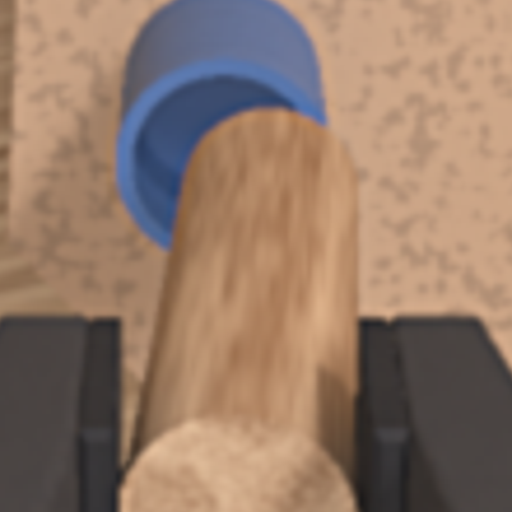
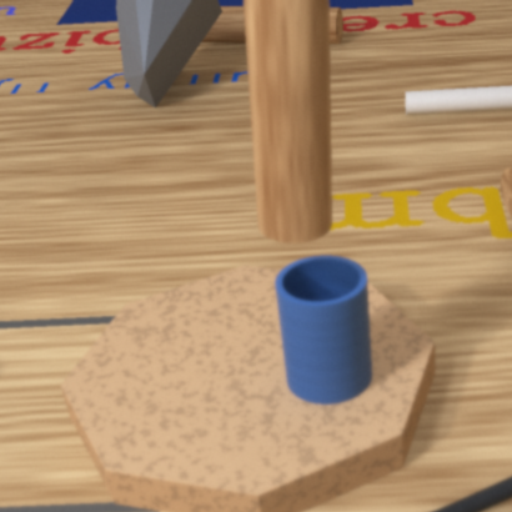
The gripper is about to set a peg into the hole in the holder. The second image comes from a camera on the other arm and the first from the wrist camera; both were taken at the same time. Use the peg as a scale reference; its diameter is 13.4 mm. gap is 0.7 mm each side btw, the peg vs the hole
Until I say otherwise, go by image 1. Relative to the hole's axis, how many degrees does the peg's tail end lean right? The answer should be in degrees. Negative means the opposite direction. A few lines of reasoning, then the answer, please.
Leading end at [270, 193]
50 mm back along its center line: [242, 466]
If it were straight, that would be at [290, 466]
The difference has a component of 48.0 px left
At about 17.09 px/mm, that's 48.0 / 17.09 = 2.8 mm
Its tail end leans asin(2.8 / 50) = 3° that way, so its leading end points right
Answer: -3

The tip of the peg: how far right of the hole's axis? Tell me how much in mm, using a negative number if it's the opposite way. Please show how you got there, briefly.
Leading end at [270, 193], hole at [224, 163]
Gap along the axis ≈ 12.8 mm
Pushed straight in, it lands at [267, 142]
Its miss has a component of 44.0 px right
Scale that way ≈ 12.44 px/mm
Offset = 44.0 / 12.44 = 3.5 mm
Answer: 3.5

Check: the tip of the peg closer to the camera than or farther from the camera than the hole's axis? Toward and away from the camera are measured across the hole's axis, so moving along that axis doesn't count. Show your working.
Image 1: leading end at [270, 193], hole at [224, 163]
Image 2: leading end at [295, 223], hole at [321, 279]
Let g be the gap along the axis, d the offset away from image 1's camera, and s the offset to the right in image 1
s ≈ 3.5 mm
In image 1 it looks 2.3 mm out along the axis: 0.31 g + 0.95 d - 0.02 s = 2.3
In image 2 it looks 10.4 mm out along the axis: 0.84 g + 0.52 d + 0.13 s = 10.4
Solving: g = 12.9 mm, d = -1.7 mm
Answer: Closer

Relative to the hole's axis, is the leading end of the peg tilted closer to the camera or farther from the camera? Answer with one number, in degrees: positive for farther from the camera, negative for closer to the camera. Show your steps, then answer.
Leading end at [270, 193]
50 mm back along its center line: [242, 466]
If it were straight, that would be at [290, 466]
The difference has a component of 0.7 px closer to the camera
At about 15.73 px/mm, that's 0.7 / 15.73 = 0.0 mm
Its tail end leans asin(0.0 / 50) = 0° that way
Answer: 0
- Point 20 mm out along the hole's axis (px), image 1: [226, 247]
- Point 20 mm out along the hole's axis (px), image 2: [312, 184]
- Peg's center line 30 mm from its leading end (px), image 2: [288, 63]
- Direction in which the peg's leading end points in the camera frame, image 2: [0.00, 0.79, 0.61]
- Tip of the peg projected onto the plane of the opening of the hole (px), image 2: [301, 283]
